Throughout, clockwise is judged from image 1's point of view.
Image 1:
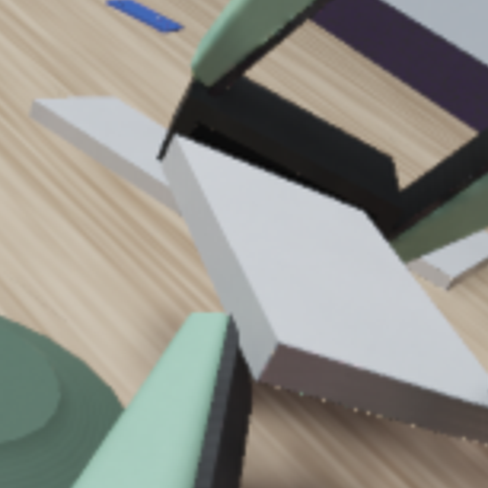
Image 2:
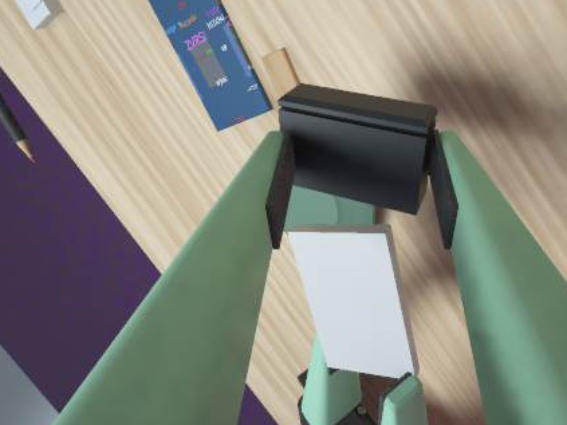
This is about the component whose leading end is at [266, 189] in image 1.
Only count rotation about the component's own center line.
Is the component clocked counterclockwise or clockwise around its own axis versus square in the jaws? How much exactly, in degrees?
clockwise, 31 degrees
